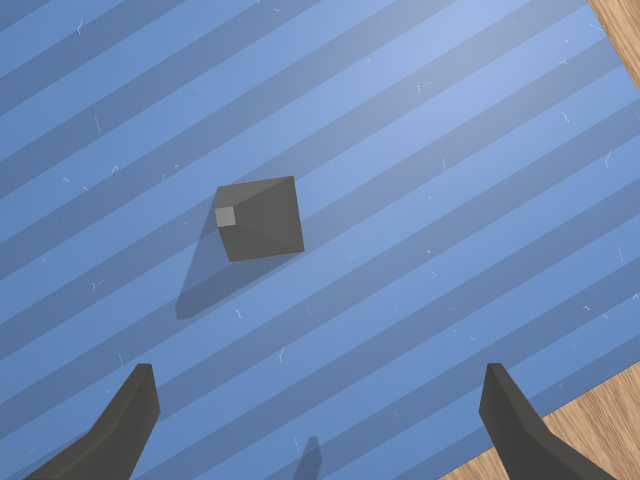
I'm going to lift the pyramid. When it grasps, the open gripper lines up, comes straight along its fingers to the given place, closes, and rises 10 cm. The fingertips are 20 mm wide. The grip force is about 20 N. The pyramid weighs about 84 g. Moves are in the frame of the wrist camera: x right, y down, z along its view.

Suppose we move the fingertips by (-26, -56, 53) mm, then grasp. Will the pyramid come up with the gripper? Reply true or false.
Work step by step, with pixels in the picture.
Open fingertips: (143, 219) and (375, 219)
Their height above the table: 81 mm
Way in: clear.
The fingers overlap it by 20 mm from their tips.
Width at the pads: 16 mm
Once gripped, the pads press on it about 15° from head-on.
Weight: about 84 g
Center of mass: (254, 218)
The pads can hold that.
Answer: true

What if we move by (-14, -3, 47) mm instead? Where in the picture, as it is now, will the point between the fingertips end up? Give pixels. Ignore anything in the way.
(286, 341)

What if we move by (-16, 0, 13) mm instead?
(273, 375)

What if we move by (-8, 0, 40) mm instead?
(300, 354)

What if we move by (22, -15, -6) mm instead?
(394, 346)
